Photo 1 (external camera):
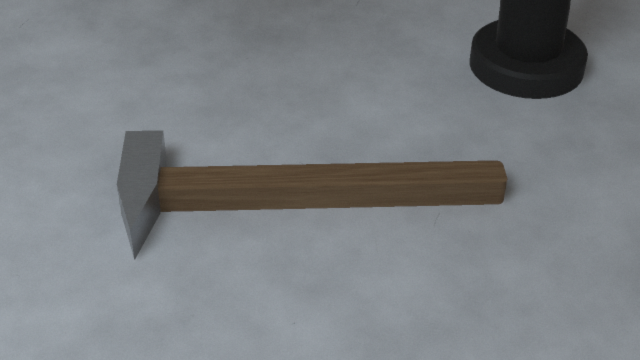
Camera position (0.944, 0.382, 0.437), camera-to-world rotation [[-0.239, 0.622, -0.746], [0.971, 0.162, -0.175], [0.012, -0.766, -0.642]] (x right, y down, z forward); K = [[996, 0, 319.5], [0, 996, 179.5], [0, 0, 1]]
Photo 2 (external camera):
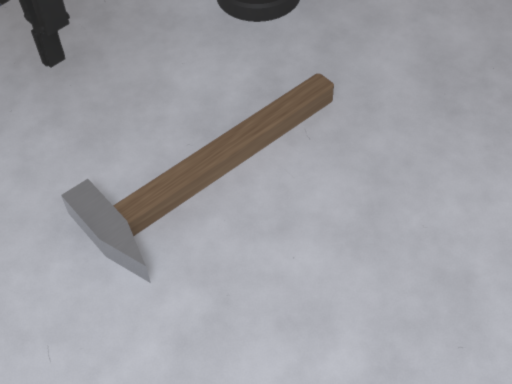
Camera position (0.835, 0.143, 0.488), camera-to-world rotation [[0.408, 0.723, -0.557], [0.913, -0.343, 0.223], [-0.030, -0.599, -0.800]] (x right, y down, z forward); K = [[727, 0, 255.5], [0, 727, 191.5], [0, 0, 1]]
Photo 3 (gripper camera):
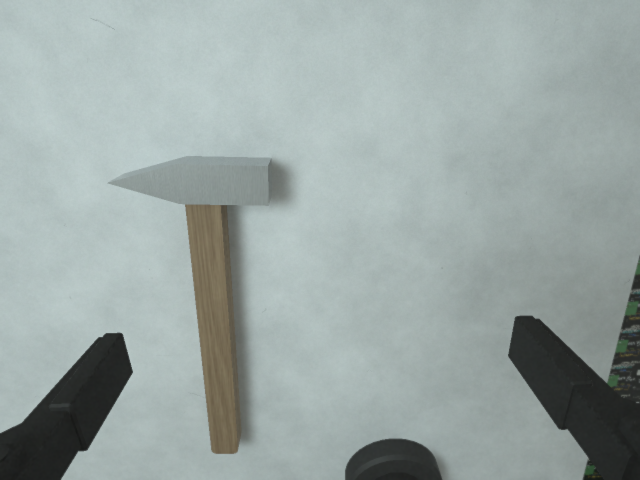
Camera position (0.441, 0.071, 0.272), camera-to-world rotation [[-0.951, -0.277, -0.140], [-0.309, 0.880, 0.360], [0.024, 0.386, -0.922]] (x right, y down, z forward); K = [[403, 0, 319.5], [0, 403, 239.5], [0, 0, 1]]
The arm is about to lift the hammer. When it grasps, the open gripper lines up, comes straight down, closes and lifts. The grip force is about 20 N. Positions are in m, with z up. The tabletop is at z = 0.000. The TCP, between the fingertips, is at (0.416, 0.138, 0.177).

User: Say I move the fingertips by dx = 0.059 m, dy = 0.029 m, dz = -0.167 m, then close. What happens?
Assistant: It's held firmly, and lifts cleanly.
